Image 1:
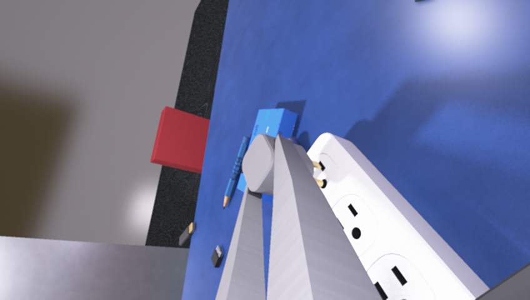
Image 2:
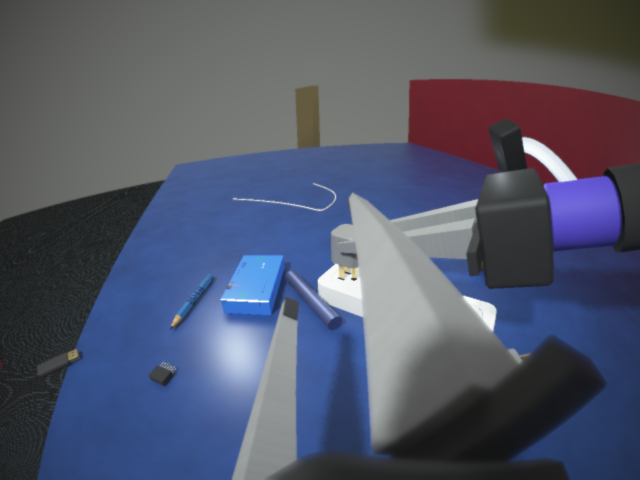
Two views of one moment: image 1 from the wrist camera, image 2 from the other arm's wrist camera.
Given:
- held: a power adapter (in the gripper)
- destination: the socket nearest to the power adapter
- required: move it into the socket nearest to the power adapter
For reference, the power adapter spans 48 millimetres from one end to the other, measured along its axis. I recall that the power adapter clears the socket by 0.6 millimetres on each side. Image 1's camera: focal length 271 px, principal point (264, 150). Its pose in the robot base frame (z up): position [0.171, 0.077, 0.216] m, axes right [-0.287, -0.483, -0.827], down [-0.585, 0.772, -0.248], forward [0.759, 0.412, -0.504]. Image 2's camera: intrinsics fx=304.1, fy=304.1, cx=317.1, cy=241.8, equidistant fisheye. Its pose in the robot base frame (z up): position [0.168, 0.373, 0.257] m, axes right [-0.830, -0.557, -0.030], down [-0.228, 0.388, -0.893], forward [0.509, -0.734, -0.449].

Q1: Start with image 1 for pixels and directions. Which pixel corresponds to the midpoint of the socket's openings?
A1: (319, 177)

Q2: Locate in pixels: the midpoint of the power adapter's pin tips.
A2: (317, 177)

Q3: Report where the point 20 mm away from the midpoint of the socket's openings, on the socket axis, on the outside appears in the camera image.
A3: (296, 171)

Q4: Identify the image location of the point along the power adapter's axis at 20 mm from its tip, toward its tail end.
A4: (293, 171)

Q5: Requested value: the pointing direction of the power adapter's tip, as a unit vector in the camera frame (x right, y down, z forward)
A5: [0.83, 0.25, 0.50]

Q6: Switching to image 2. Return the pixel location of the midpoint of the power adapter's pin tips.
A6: (349, 275)

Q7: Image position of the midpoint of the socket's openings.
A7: (348, 277)

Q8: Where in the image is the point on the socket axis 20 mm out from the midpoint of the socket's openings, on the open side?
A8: (349, 259)

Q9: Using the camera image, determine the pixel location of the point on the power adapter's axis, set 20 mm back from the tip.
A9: (349, 257)

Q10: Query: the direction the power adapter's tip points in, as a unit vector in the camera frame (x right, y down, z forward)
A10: [0.04, 0.89, 0.45]

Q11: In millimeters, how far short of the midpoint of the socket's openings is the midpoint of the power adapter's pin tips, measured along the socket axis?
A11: 2.5 mm

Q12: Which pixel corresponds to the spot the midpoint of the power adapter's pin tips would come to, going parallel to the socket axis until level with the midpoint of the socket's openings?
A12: (349, 277)

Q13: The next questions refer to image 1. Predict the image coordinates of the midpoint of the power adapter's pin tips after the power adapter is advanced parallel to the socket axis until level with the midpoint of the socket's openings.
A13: (319, 178)
